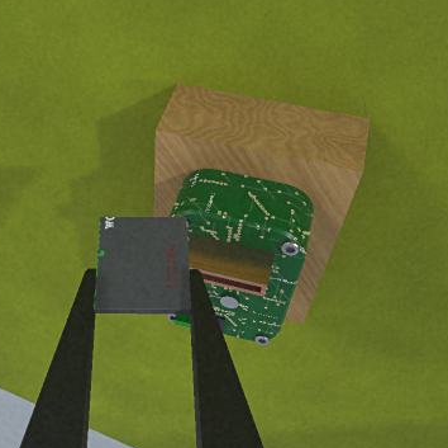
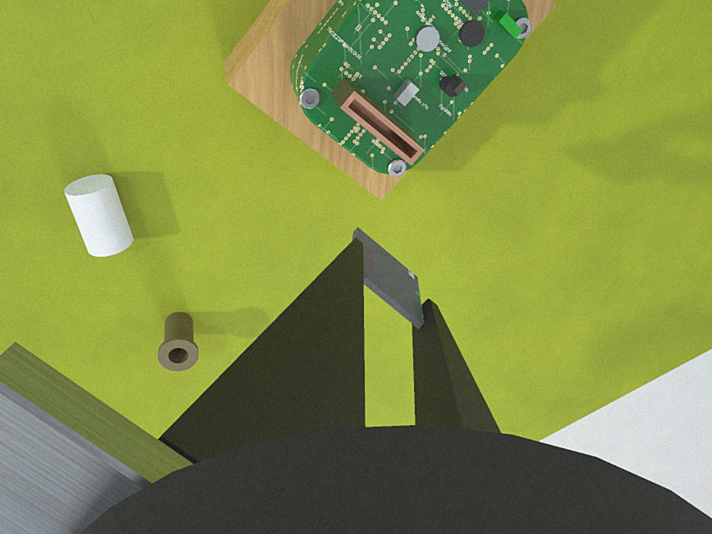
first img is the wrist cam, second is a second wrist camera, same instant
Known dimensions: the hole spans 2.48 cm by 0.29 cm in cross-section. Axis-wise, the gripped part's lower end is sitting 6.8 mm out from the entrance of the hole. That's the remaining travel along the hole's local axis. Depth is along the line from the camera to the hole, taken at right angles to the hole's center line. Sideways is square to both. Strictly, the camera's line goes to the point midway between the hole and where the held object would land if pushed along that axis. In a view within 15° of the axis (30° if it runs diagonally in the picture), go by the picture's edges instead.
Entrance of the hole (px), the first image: (222, 280)
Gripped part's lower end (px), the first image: (143, 219)
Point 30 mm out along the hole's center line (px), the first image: (199, 360)
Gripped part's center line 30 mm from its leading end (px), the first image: (142, 305)
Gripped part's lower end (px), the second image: (385, 254)
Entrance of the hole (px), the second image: (383, 129)
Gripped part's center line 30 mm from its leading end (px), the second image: (386, 295)
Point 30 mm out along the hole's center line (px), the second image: (414, 171)
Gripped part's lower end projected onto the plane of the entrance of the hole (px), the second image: (380, 243)
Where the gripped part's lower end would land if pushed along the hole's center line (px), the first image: (150, 202)

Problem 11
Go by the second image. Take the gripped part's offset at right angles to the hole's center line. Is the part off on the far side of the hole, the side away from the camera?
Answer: Yes

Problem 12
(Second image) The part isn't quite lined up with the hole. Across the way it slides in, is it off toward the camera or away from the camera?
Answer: away

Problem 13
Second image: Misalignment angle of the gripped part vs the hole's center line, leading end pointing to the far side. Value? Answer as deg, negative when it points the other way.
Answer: 15.6

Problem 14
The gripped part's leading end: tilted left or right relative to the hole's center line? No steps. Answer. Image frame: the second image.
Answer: Right

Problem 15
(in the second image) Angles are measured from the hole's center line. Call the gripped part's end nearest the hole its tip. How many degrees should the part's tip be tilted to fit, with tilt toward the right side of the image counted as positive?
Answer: -7.4°

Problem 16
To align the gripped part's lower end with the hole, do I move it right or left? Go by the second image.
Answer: Right

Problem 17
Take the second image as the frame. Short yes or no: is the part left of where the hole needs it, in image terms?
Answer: Yes

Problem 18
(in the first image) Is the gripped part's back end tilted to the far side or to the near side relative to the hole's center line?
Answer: Near side

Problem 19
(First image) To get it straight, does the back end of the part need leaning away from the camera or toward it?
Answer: Away from the camera
